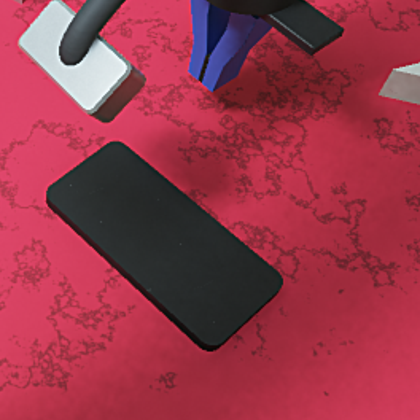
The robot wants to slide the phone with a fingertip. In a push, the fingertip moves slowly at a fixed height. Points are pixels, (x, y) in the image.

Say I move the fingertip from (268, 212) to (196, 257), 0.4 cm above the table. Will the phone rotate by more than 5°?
Yes.
